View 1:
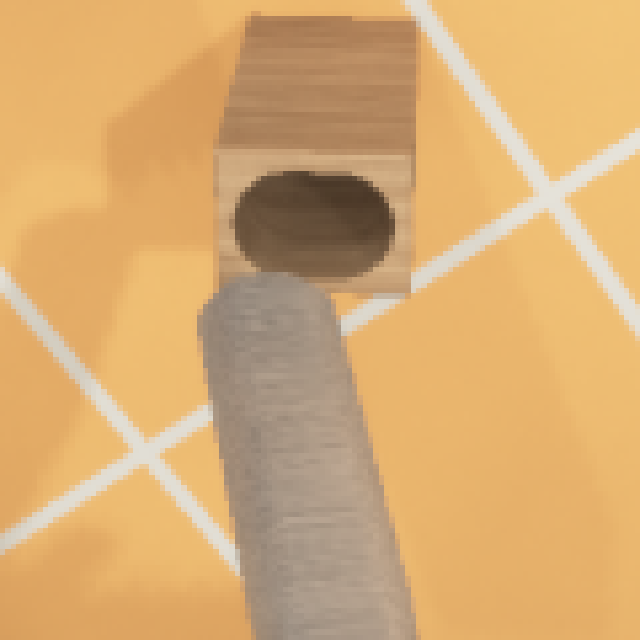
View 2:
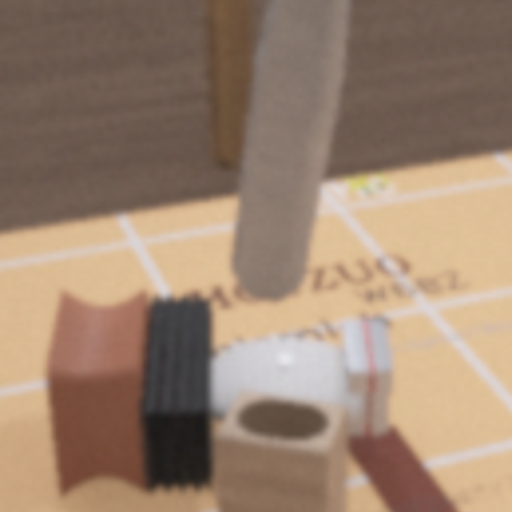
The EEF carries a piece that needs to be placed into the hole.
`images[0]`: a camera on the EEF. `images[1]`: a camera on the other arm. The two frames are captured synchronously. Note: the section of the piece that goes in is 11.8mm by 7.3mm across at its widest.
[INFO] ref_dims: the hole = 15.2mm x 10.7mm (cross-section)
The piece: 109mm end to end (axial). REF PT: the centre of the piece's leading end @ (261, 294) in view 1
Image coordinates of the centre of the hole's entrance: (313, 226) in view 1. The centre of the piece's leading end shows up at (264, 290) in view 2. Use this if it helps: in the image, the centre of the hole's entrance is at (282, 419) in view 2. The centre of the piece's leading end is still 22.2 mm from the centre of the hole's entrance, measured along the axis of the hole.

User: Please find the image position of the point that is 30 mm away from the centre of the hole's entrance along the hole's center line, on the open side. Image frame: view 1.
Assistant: (295, 360)

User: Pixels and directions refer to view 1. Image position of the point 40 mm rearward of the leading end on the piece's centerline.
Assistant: (329, 602)

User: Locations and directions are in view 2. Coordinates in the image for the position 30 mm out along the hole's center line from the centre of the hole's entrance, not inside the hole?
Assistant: (280, 256)

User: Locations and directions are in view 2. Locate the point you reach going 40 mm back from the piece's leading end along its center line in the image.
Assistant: (298, 74)

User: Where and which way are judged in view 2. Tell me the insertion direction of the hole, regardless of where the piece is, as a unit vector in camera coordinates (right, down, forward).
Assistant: [-0.02, 0.84, 0.54]

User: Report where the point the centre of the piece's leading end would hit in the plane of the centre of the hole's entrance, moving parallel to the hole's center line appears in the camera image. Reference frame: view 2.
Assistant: (267, 408)

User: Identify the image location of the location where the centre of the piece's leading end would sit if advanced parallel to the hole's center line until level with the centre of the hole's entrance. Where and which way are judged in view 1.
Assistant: (278, 200)

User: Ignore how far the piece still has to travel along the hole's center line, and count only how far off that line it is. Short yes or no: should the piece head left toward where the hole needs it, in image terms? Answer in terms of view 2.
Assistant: No

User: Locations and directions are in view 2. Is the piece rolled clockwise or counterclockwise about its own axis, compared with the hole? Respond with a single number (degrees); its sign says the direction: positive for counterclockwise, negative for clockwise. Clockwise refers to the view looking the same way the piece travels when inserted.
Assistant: 2

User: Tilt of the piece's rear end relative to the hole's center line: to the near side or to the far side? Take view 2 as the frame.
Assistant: Near side

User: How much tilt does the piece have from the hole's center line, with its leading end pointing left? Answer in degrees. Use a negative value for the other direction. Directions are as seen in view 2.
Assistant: 7

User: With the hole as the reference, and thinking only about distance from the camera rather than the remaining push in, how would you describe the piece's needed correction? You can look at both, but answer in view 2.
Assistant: Closer to the camera
